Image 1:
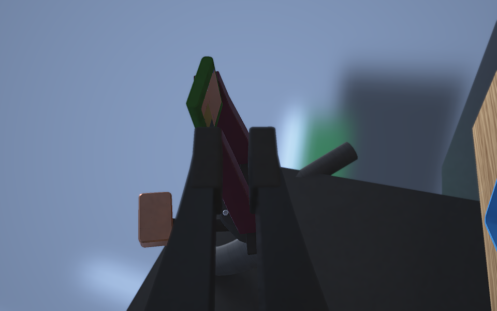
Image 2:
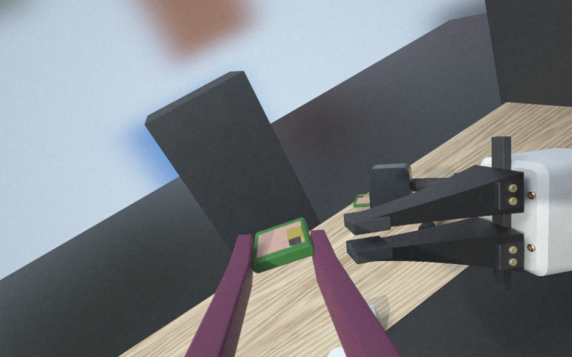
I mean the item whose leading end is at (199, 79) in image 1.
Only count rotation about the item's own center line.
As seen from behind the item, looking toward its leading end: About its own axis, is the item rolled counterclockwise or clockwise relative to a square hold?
Counterclockwise
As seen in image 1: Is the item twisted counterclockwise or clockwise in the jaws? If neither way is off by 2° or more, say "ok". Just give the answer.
Clockwise
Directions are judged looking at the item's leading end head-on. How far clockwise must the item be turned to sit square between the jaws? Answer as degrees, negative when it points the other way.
-16
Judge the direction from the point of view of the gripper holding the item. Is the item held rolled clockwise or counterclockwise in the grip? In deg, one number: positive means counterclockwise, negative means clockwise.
16
